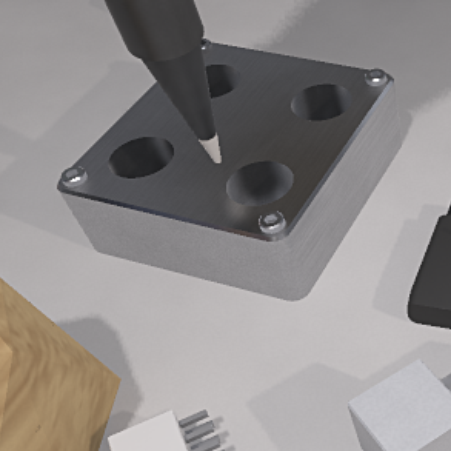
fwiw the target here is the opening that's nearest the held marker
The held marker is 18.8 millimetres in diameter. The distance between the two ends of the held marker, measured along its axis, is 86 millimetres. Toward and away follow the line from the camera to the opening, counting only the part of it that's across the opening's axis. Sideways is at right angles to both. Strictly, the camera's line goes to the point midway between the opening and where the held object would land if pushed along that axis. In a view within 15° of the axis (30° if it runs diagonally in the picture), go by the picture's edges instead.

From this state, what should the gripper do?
Tilt the held marker's top 4.8° farther from the camera, pivoting on its lower end. Move the held marker 9.0 mm right and 8.9 mm closer to the camera. Then push it straight in.
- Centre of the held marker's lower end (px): (218, 161)
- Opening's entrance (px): (259, 182)
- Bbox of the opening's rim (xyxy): [226, 161, 293, 205]
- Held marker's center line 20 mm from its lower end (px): (194, 104)
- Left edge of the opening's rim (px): (226, 192)
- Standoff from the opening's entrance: 4.4 mm
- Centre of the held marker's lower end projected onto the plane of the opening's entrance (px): (222, 173)
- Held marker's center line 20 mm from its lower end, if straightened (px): (194, 100)
